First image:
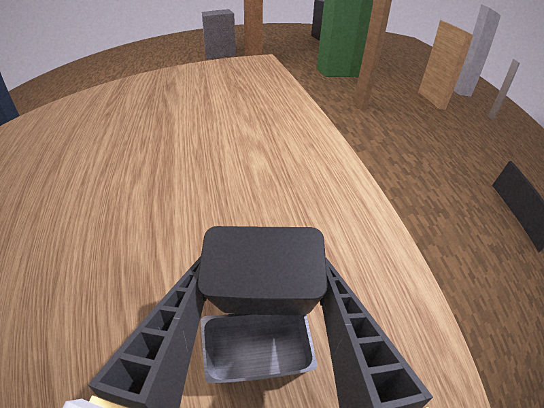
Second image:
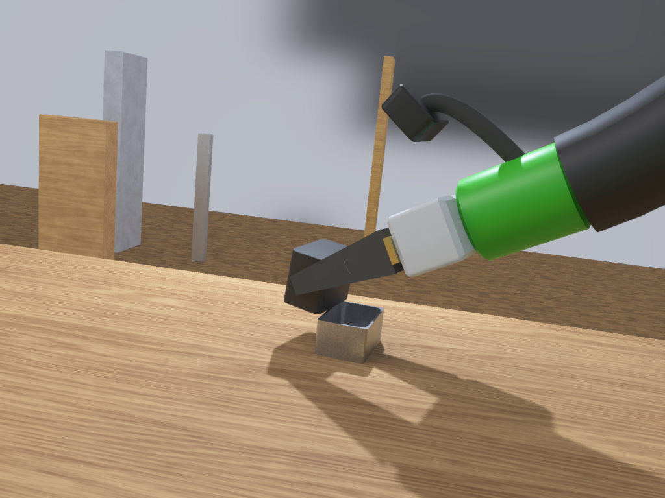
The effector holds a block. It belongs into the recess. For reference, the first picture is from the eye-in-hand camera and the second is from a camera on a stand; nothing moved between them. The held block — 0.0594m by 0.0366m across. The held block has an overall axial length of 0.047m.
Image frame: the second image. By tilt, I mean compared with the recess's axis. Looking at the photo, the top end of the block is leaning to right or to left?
right
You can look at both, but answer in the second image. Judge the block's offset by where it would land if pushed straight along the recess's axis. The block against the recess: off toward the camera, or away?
away
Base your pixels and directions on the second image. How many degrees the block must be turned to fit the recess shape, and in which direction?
10° counterclockwise
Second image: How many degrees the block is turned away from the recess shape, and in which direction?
10° clockwise
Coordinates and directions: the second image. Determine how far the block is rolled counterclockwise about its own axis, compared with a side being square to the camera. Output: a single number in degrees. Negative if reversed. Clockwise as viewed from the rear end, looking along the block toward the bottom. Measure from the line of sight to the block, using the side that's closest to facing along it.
-25
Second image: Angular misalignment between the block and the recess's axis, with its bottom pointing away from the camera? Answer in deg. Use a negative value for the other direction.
+5
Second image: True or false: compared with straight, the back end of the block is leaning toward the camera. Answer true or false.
true
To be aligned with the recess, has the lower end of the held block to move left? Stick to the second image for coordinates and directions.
no
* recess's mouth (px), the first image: [257, 344]
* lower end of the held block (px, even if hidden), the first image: [265, 286]
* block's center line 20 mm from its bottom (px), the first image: [264, 277]
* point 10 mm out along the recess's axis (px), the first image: [256, 342]
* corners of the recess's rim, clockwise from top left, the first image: [203, 318], [302, 307], [314, 367], [208, 380]
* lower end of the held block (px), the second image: [316, 299]
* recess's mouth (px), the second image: [352, 313]
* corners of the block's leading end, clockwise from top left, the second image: [281, 301], [314, 286], [348, 298], [318, 315]
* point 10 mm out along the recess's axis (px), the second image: [353, 302]
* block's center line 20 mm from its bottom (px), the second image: [320, 278]
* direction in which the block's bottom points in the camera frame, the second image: [-0.18, 0.94, 0.28]
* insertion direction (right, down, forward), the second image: [-0.10, 0.97, 0.20]
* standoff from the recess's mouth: 3.1 mm
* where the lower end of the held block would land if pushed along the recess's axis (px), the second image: [315, 303]
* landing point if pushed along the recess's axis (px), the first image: [265, 288]
